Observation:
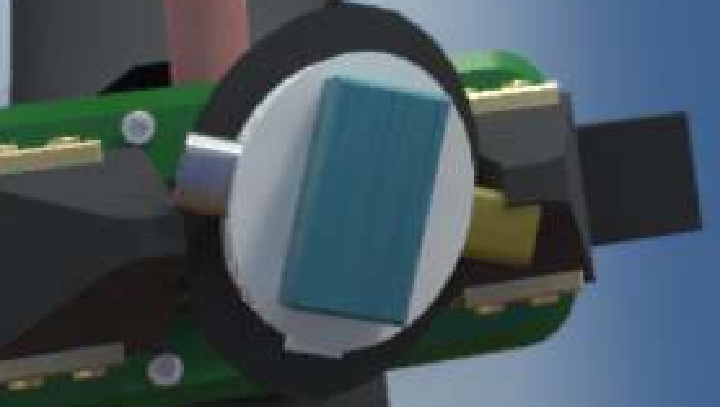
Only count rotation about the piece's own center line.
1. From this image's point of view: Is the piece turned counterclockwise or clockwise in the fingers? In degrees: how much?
clockwise, 18°

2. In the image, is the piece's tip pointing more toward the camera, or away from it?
toward

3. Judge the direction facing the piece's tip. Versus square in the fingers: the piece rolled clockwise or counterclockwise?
clockwise

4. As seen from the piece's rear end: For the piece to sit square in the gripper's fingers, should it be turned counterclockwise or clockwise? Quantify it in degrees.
clockwise, 18°
